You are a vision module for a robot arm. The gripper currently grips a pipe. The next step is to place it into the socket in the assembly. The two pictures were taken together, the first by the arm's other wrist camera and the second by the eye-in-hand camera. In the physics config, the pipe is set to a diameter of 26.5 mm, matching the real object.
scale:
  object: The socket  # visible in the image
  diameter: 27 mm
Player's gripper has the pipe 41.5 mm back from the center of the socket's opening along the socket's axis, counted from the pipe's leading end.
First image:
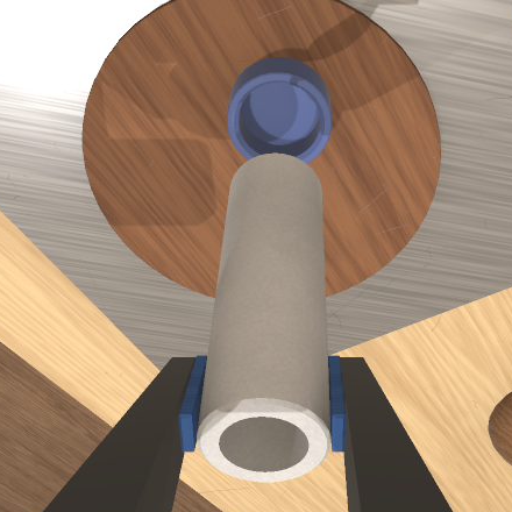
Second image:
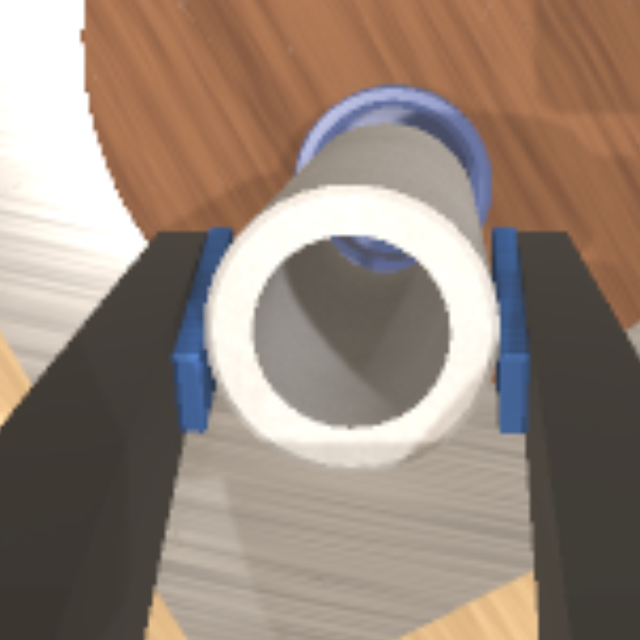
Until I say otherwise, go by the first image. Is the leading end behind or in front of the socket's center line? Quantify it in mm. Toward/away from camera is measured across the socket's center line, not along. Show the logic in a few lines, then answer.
Leading end at [276, 194], socket at [279, 124]
Gap along the axis ≈ 41.5 mm
Pushed straight in, it lands at [279, 125]
Its miss has a component of 0.2 px away from the viewer
Scale that way ≈ 2.84 px/mm
Offset = 0.2 / 2.84 = 0.1 mm
Answer: 0.1 mm behind

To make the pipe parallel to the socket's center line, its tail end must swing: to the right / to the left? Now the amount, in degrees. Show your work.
Leading end at [276, 194]
50 mm back along its center line: [270, 311]
If it were straight, that would be at [269, 311]
The difference has a component of 0.9 px to the right
At about 4.24 px/mm, that's 0.9 / 4.24 = 0.2 mm
Its tail end leans asin(0.2 / 50) = 0° that way
Answer: 0°
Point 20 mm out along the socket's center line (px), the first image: [277, 156]
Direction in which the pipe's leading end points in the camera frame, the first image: [0.00, -0.70, 0.71]
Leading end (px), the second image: [384, 212]
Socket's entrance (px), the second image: [393, 185]
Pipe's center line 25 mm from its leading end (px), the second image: [378, 235]
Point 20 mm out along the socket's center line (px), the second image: [390, 197]
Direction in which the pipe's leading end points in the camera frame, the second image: [0.00, -0.12, 0.99]
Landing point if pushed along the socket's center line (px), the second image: [391, 184]
